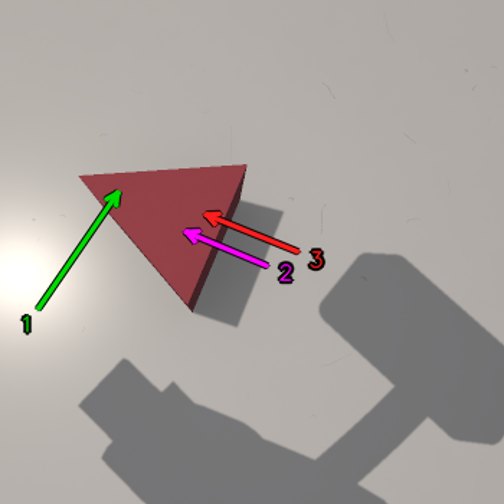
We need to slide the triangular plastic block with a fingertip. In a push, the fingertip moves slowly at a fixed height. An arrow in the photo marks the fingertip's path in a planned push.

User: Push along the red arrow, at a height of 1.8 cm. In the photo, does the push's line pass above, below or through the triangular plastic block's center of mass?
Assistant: Above it

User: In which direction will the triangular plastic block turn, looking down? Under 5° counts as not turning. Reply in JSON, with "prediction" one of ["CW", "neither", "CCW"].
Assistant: {"prediction": "CCW"}
